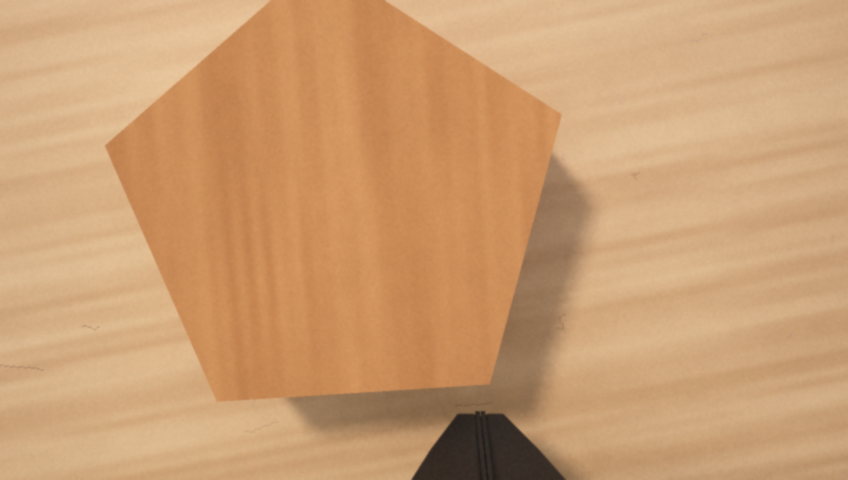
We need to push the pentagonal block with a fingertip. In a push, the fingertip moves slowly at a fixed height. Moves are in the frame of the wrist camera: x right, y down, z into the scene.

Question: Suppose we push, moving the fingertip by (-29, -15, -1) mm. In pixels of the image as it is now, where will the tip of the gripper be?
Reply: (324, 353)

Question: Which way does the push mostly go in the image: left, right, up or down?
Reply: left

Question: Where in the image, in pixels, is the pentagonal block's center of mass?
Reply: (347, 204)

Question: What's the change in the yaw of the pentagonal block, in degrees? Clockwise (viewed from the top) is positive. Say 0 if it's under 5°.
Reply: 13

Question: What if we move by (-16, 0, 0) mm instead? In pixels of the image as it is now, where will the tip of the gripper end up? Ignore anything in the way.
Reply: (397, 433)

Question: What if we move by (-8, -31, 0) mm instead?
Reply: (435, 272)

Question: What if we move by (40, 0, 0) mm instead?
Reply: (688, 433)

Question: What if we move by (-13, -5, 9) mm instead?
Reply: (410, 391)

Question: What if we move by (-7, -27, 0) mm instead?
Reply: (440, 293)
